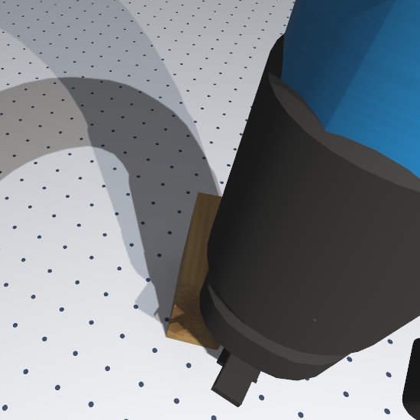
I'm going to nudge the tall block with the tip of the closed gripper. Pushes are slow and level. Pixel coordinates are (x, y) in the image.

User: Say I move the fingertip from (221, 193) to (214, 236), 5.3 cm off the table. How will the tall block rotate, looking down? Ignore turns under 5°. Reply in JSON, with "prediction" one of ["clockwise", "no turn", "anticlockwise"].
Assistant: {"prediction": "no turn"}
